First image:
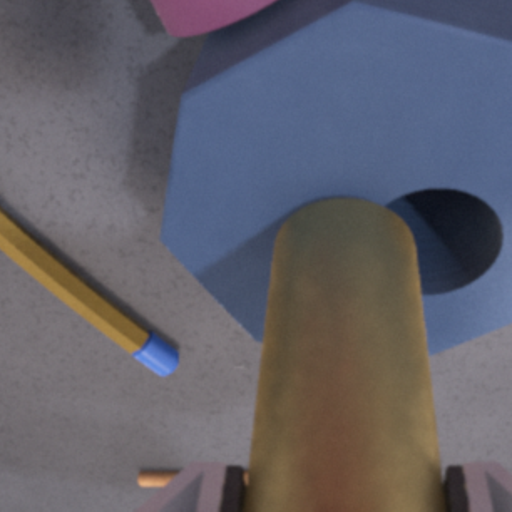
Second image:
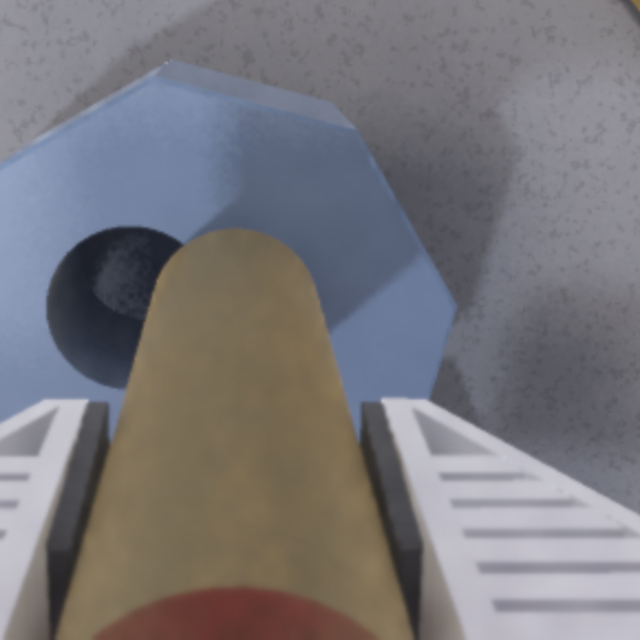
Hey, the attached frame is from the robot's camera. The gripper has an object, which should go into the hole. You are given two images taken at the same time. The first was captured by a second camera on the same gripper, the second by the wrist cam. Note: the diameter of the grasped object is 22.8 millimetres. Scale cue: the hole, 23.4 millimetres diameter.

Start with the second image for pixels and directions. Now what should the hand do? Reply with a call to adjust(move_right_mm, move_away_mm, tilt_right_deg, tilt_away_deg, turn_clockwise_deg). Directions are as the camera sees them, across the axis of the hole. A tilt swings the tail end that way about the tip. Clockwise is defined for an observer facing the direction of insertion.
adjust(-14.1, 2.7, 0, 0, 0)
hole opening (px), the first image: (432, 245)
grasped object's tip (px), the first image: (344, 253)
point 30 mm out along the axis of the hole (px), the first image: (454, 391)
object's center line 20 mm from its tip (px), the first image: (344, 347)
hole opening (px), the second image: (130, 308)
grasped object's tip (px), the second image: (235, 310)
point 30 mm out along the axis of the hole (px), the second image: (100, 399)
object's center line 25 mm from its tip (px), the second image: (235, 383)
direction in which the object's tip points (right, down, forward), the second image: [-0.01, -0.11, 0.99]
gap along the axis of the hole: 1 mm
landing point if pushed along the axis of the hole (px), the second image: (235, 306)
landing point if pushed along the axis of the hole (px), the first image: (344, 247)

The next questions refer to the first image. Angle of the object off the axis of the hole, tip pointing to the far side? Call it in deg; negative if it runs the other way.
0.0
